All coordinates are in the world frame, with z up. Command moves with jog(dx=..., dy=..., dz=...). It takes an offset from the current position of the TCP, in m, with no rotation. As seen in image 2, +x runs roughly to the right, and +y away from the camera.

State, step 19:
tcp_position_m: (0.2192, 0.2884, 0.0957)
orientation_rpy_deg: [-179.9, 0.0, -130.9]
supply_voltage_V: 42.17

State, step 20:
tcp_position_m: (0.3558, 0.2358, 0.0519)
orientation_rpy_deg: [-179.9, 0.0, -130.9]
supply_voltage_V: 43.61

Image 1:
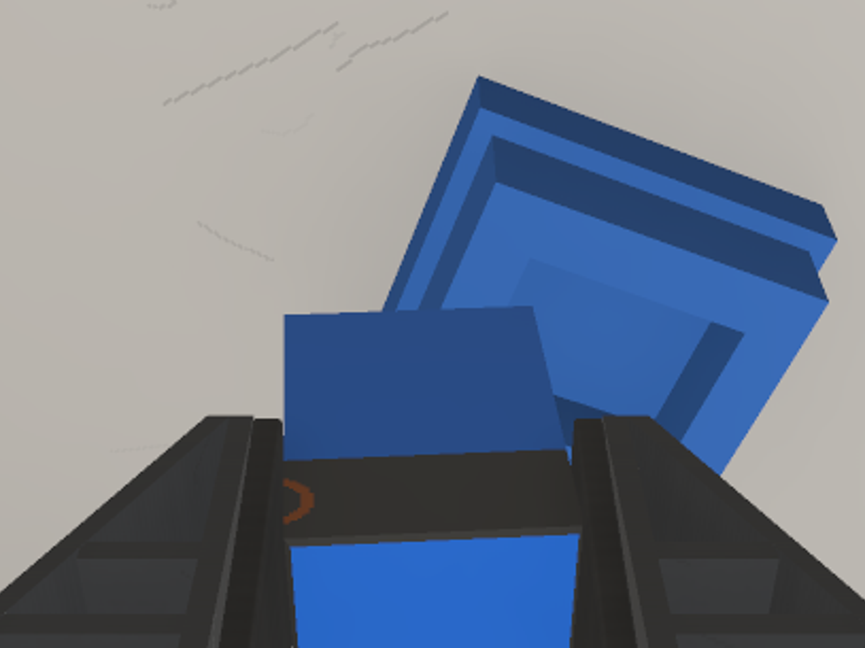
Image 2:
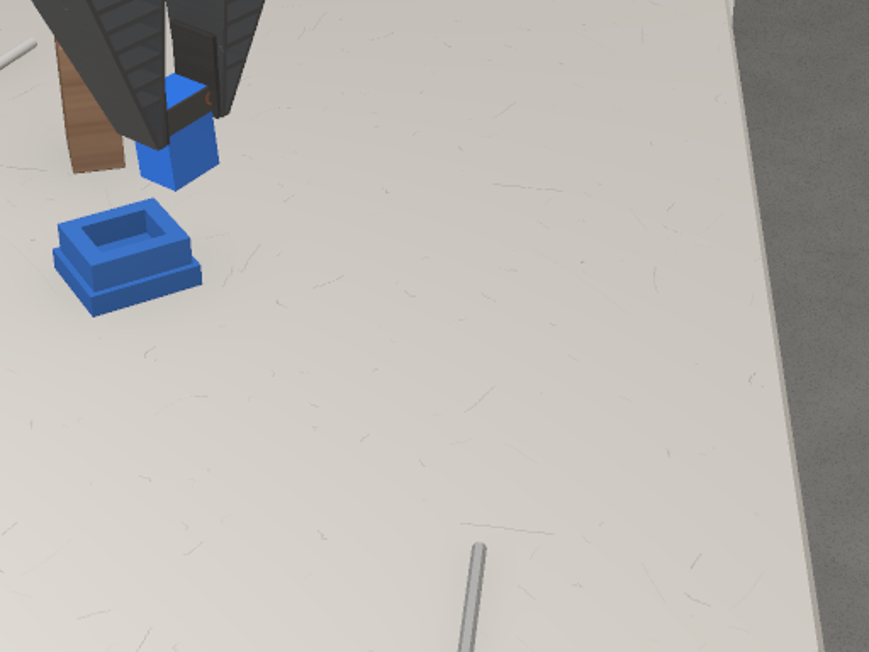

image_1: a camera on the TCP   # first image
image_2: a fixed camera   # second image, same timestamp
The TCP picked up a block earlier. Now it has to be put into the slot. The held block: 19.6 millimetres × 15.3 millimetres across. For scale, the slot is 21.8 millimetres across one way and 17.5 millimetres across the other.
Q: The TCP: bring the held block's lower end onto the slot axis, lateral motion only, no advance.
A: jog(dx=-0.0186, dy=-0.0074, dz=0.0000)
